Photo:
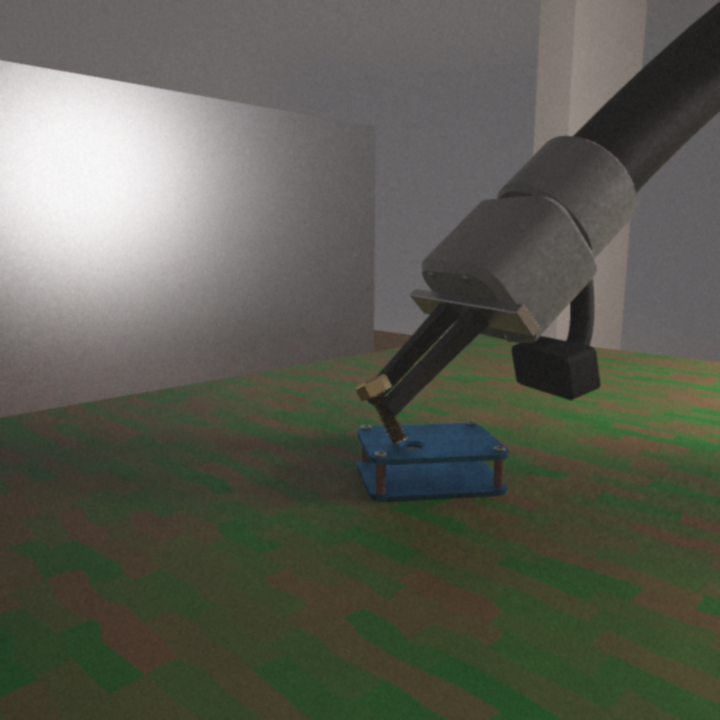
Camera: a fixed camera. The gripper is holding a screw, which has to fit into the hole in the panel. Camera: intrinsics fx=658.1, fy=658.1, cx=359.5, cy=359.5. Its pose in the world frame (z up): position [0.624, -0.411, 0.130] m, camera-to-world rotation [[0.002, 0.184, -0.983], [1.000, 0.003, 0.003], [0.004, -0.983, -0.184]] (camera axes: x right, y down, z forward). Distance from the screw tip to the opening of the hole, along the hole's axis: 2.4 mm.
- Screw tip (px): (400, 441)
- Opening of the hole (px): (412, 444)
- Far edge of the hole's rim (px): (412, 441)
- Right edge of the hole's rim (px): (422, 445)
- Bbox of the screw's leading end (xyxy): [391, 437, 408, 445]
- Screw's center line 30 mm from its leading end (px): (374, 390)
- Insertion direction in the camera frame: [0.00, 0.98, 0.18]
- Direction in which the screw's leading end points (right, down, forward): [0.44, 0.89, -0.07]
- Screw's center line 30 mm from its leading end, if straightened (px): (400, 385)
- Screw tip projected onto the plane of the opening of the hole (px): (400, 446)

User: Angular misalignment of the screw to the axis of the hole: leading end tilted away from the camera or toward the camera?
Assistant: Toward

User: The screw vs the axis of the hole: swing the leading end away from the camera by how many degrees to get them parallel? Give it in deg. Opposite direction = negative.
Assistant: 13

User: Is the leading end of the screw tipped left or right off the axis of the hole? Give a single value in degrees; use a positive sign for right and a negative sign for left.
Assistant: 27

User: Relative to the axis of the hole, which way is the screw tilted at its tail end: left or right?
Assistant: Left

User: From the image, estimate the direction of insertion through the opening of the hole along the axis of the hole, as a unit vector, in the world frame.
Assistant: [0.00, 0.00, -1.00]

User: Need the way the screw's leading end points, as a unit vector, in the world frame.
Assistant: [0.23, 0.44, -0.87]

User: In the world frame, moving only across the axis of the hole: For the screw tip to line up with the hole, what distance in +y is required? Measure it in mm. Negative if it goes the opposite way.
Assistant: 6.6

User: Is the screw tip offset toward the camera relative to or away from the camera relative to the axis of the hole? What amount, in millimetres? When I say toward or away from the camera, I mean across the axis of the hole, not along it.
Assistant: Toward, 2.7 mm

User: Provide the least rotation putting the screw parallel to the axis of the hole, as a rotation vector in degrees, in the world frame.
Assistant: [-27, 14, 0]

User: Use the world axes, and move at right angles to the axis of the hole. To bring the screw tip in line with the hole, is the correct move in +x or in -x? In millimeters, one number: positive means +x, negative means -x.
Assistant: -2.2
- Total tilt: 30°
